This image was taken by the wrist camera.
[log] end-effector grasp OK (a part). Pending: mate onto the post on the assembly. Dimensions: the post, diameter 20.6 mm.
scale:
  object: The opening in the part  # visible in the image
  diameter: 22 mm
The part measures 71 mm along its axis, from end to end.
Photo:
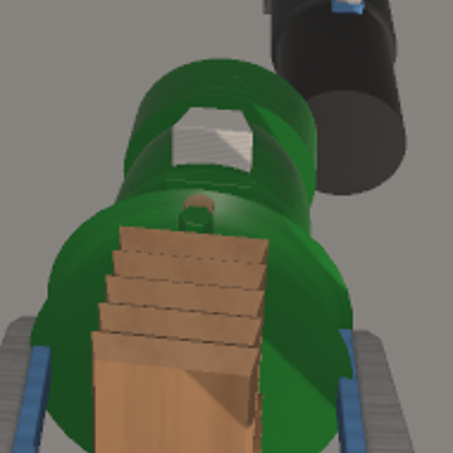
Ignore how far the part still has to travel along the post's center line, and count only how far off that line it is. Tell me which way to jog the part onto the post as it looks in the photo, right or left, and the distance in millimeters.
Right, 19 millimeters

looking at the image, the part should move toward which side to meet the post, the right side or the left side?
the right side

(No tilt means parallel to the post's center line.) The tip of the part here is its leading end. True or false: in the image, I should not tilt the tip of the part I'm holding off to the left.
False

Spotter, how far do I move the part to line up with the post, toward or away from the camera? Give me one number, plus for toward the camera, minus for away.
-5 mm

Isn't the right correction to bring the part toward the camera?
No

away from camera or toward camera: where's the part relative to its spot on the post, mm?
toward camera, 5 mm
